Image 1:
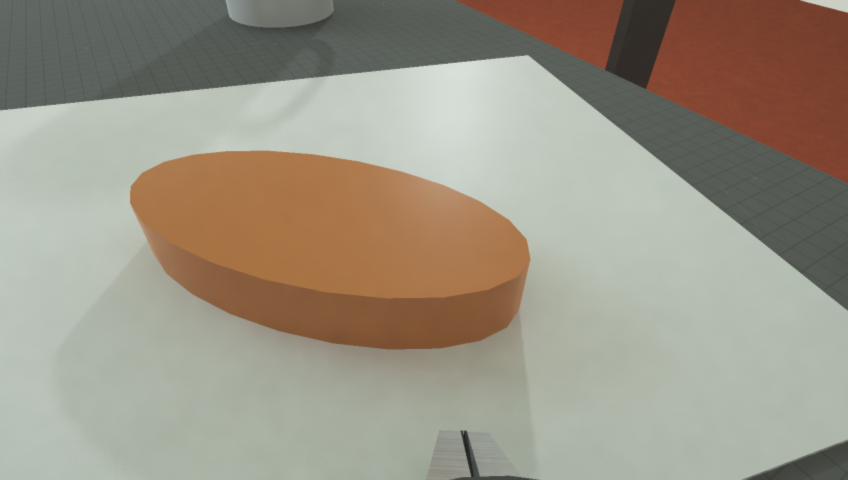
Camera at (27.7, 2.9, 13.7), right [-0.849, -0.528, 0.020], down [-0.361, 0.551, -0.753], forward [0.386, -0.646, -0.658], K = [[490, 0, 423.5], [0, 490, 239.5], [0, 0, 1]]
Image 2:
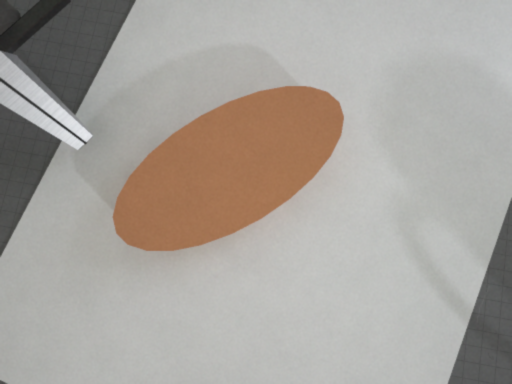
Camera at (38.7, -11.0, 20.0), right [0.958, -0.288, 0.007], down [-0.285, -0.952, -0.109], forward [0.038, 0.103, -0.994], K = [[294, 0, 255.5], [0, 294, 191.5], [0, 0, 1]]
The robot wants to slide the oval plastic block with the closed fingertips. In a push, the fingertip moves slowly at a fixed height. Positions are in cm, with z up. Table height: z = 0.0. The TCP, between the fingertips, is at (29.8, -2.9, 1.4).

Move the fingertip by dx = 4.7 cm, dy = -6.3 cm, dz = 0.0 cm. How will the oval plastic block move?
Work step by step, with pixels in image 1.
The push goes from (462, 445) to (433, 243).
In image 1, it goes mostly up.
The center of mass is at (322, 238).
The push's line passes right of the center of mass.
Pushing up, right of the center of mass, turns it counterclockwise.
Answer: It slides, and turns counterclockwise by about 20° (seen from above).

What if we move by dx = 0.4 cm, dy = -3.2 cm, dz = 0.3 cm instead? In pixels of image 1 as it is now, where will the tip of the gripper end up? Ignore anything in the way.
(504, 345)
